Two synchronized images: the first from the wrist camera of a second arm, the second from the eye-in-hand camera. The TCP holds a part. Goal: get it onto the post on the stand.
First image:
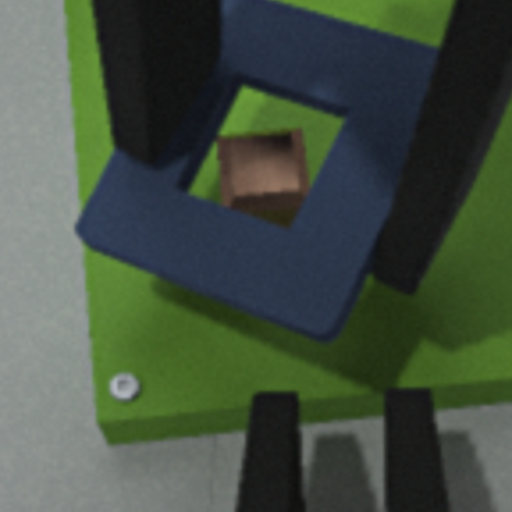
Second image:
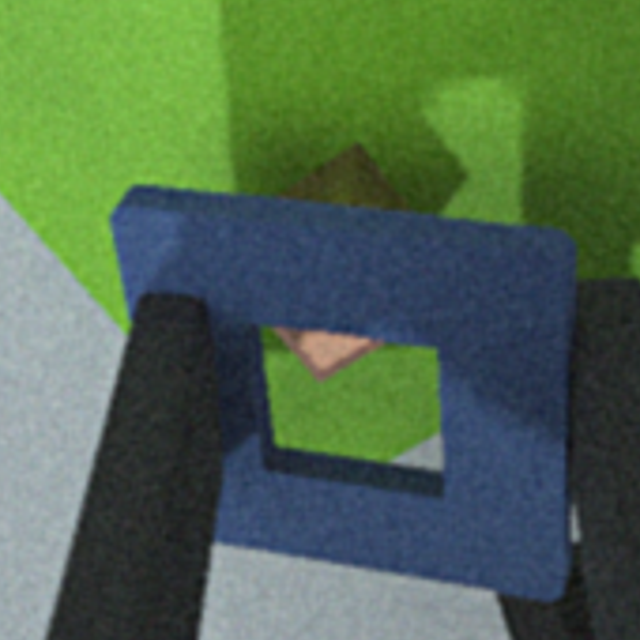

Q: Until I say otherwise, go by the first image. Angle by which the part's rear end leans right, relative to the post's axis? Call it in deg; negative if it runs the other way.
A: -16
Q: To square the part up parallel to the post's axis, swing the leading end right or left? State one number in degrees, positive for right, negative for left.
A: -16
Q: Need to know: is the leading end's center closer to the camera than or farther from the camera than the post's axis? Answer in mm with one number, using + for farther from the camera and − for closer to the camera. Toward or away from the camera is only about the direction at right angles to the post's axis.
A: -5
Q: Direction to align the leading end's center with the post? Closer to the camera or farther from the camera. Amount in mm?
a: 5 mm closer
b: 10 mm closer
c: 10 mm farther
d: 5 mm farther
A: d
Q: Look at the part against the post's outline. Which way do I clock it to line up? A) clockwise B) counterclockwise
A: B
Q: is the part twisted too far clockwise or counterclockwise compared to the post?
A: clockwise
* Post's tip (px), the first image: (263, 163)
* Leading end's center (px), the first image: (269, 162)
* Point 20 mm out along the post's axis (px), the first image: (261, 89)
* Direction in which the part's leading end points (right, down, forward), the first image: [0.28, 0.21, 0.94]
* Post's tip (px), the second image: (331, 313)
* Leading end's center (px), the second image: (357, 386)
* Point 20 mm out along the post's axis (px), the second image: (315, 411)
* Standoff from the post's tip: 9 mm
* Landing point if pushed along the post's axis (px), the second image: (362, 345)
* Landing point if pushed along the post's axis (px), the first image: (270, 191)
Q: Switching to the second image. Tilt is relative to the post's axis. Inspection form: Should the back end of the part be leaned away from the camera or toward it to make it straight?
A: The back end should be leaned 11° toward the camera.
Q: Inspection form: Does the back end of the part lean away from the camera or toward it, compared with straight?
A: The back end leans 11° away from the camera.
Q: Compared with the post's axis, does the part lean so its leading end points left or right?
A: Right
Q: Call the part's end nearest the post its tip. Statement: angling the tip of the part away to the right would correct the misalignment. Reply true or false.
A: false
